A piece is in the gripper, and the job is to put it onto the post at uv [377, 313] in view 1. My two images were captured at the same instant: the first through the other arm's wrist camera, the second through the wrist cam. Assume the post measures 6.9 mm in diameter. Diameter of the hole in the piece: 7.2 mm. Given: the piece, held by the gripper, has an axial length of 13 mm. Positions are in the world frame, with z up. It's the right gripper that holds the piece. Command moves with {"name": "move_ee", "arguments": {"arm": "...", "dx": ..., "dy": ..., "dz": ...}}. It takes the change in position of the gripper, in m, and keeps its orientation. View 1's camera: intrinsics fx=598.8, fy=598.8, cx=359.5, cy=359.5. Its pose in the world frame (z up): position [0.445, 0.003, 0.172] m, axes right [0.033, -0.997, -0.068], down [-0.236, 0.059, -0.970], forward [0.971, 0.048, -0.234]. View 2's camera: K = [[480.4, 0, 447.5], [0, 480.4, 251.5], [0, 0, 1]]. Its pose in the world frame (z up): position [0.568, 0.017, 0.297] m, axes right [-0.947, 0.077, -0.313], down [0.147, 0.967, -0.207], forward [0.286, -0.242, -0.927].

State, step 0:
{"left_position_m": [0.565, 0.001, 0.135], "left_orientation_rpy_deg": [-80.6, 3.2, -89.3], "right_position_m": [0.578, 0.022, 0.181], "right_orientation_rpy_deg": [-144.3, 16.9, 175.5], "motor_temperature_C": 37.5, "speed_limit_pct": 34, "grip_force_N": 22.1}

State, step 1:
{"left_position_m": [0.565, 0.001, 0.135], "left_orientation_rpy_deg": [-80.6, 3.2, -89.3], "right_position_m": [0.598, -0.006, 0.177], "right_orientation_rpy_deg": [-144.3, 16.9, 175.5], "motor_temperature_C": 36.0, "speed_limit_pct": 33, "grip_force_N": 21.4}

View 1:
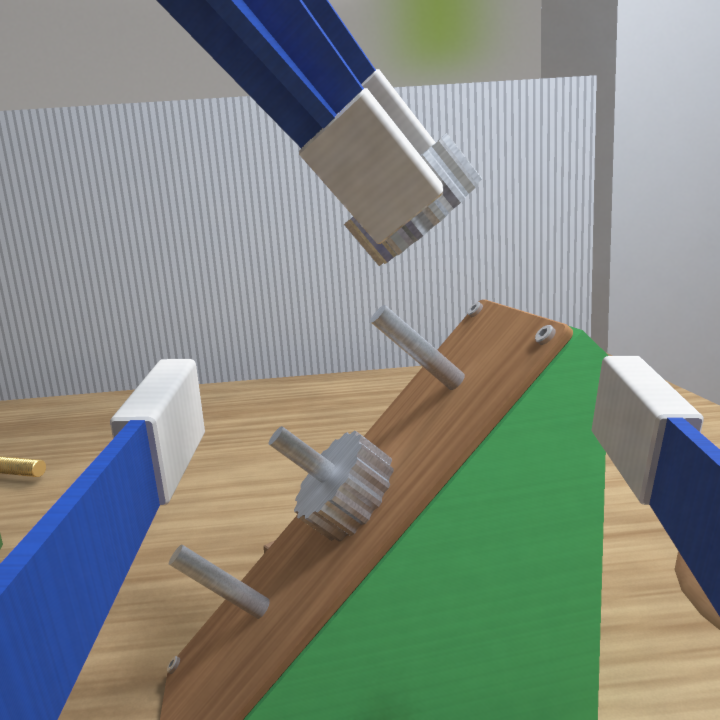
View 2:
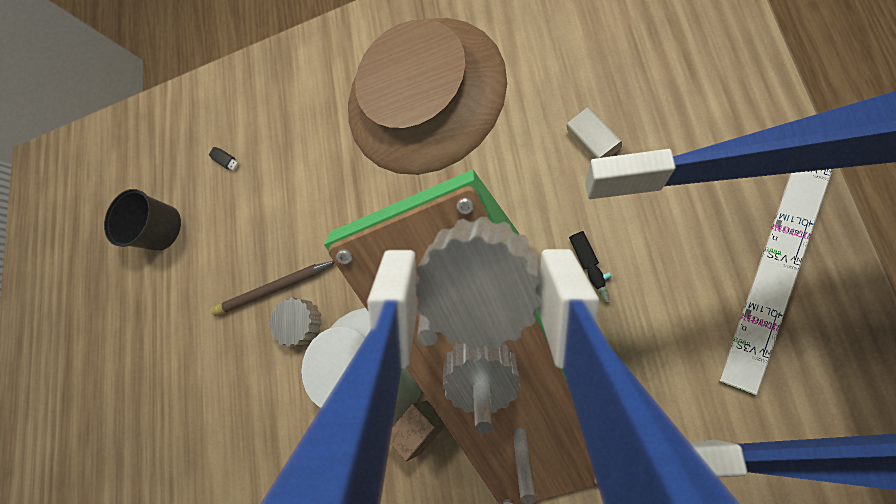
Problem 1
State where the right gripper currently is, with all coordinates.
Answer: [0.598, -0.006, 0.177]

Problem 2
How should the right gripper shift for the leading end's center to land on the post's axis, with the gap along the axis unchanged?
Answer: {"name": "move_ee", "arguments": {"arm": "right", "dx": 0.025, "dy": 0.023, "dz": -0.017}}

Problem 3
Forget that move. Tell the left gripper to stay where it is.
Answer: {"name": "move_ee", "arguments": {"arm": "left", "dx": 0.000, "dy": 0.000, "dz": 0.000}}
